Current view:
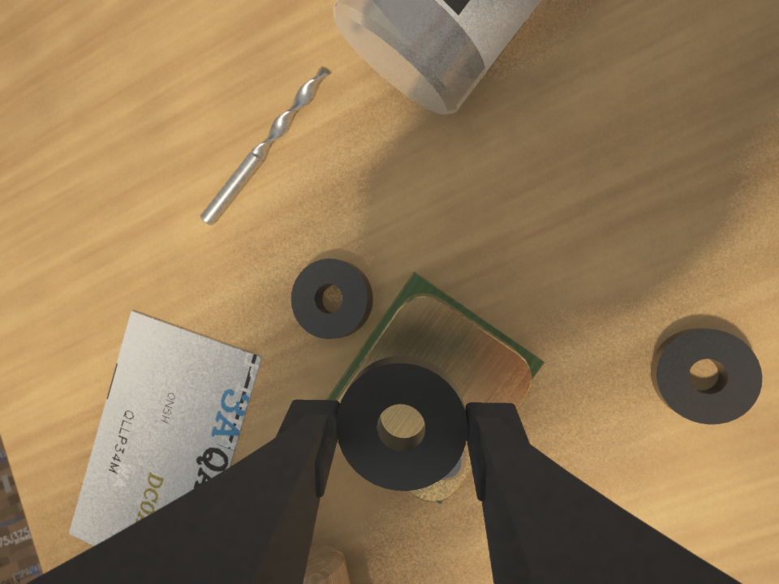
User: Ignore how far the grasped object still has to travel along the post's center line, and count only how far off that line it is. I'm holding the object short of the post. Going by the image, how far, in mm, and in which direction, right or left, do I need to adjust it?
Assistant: 9 mm, right

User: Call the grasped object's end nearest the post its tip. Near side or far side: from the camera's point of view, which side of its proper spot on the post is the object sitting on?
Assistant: Near side

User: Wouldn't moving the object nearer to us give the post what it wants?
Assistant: No

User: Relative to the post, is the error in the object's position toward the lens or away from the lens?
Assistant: Toward the lens
